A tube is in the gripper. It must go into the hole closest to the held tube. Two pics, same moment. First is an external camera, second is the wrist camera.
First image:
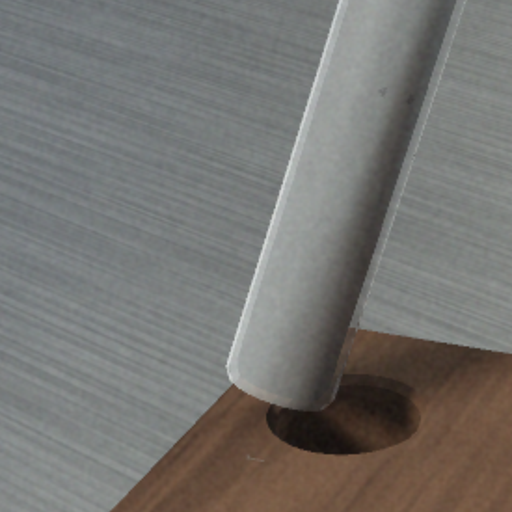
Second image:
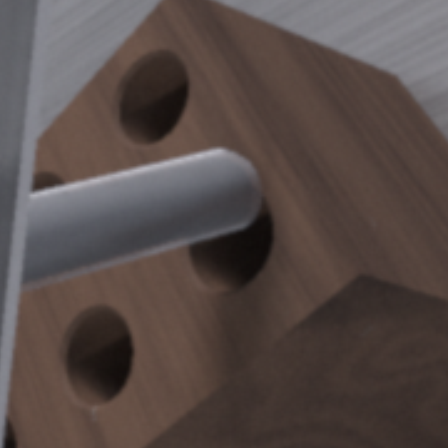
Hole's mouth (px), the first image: (347, 413)
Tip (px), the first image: (277, 390)
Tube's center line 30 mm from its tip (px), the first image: (369, 103)
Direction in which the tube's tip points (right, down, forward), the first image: [-0.30, 0.89, 0.35]
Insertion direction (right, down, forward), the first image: [0.05, 0.82, 0.56]
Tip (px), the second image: (230, 188)
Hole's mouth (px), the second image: (225, 238)
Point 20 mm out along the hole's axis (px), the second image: (119, 206)
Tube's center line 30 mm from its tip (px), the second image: (72, 230)
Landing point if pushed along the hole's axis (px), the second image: (246, 193)
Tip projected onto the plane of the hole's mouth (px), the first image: (279, 418)
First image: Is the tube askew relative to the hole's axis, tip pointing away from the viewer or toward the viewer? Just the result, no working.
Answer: Toward
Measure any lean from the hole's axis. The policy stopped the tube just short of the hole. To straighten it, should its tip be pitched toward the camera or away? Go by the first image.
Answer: Its tip should be pitched away from the camera.
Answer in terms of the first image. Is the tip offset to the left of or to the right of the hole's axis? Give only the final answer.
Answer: Left
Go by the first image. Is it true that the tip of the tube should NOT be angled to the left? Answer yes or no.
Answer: yes
